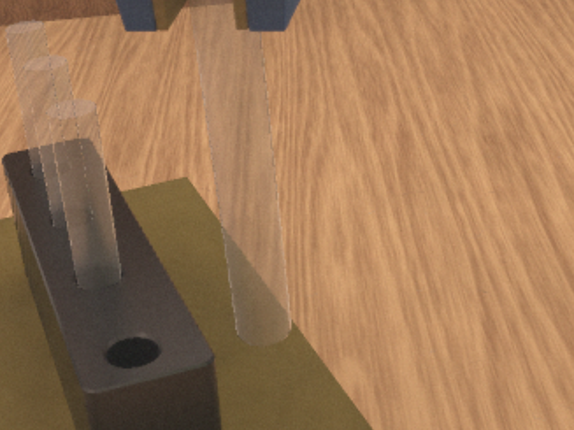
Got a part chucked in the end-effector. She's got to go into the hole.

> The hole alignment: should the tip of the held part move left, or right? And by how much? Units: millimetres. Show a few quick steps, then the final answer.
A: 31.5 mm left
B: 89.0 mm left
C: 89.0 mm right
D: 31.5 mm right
Tip at (264, 331), hole at (132, 349)
Gap along the axis ≈ 8.4 mm
Pushed straight in, it lands at (266, 360)
Its miss has a component of 131.6 px right
Scale that way ≈ 4.18 px/mm
Offset = 131.6 / 4.18 = 31.5 mm
=> A
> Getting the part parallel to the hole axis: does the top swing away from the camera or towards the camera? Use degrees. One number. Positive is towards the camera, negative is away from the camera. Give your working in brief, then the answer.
If it were straight, the part would be seen about 55° from end-on
It's seen about 54° from end-on
Its top leans 55 - 54 = 1° towards the camera, so its tip points away from the camera
=> -1
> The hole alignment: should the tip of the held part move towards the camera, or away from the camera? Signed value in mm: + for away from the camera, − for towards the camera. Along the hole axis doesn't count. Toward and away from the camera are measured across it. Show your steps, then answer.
Tip at (264, 331), hole at (132, 349)
Gap along the axis ≈ 8.4 mm
Pushed straight in, it lands at (266, 360)
Its miss has a component of 24.2 px towards the camera
Scale that way ≈ 2.45 px/mm
Offset = 24.2 / 2.45 = 9.9 mm
=> 9.9
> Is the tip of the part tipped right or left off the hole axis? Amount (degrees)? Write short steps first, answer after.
Tip at (264, 331)
50 mm back along its center line: (239, 132)
If it were straight, that would be at (252, 128)
The difference has a component of 13.8 px left
At about 5.02 px/mm, that's 13.8 / 5.02 = 2.7 mm
Its top leans asin(2.7 / 50) = 3° that way, so its tip points right
=> 3° right
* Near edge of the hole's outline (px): (132, 365)
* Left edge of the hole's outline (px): (105, 352)
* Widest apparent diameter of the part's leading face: 49 px
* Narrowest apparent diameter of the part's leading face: 29 px
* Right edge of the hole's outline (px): (159, 347)
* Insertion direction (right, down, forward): [0.14, 0.82, 0.55]
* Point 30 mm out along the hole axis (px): (116, 244)
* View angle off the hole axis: 55°
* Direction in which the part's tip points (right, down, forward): [0.19, 0.81, 0.56]
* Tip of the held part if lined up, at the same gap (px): (128, 321)
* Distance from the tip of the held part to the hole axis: 33.0 mm
